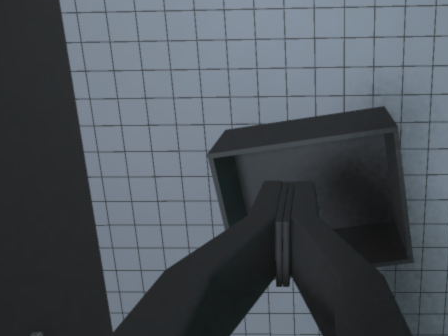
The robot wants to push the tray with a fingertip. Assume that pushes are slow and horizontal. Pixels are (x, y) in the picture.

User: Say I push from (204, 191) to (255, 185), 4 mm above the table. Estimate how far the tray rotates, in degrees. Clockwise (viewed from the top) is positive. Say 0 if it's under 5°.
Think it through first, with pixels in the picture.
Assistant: In the picture, it goes mostly right.
The center of mass is at (313, 187). Projected to the push's height, it's at (313, 179).
The push's line passes through the center of mass.
Pushing right, through the center of mass, slides it with almost no turn.
Answer: 0
